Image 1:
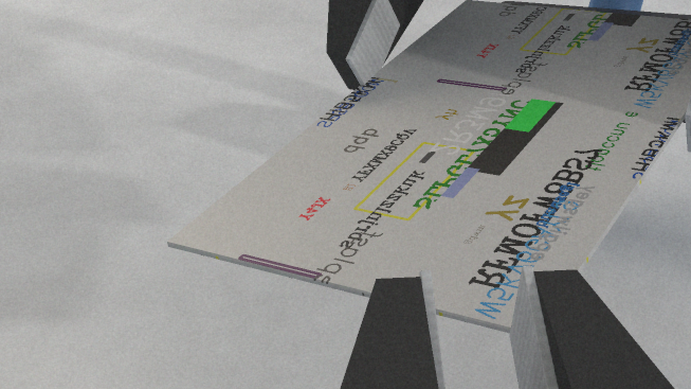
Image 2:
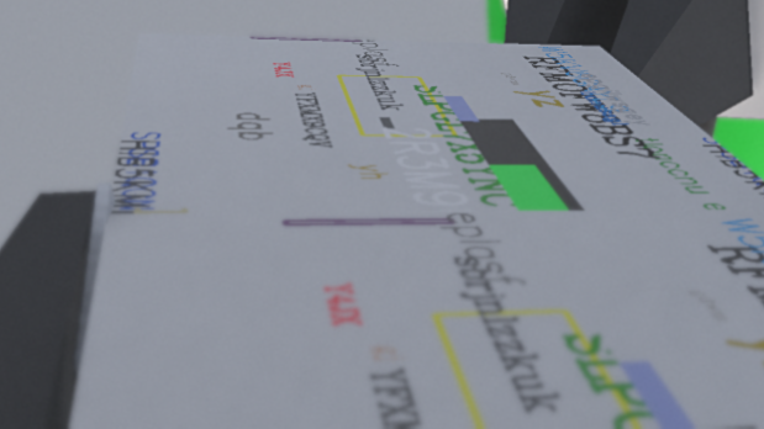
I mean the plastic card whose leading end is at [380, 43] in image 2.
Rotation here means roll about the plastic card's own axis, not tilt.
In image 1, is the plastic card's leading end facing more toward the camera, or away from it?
Toward

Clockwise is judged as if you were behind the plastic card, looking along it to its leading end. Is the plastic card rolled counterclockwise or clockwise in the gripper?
Clockwise

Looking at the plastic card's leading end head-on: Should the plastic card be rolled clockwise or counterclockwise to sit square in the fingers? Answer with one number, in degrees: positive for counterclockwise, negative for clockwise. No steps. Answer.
-5
